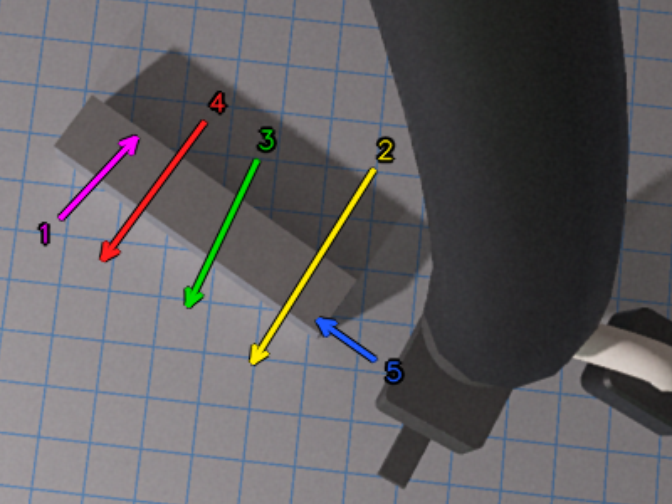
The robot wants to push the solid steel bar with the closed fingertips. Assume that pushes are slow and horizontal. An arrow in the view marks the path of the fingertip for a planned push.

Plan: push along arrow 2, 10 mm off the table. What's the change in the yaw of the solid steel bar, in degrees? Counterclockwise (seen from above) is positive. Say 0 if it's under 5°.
-40
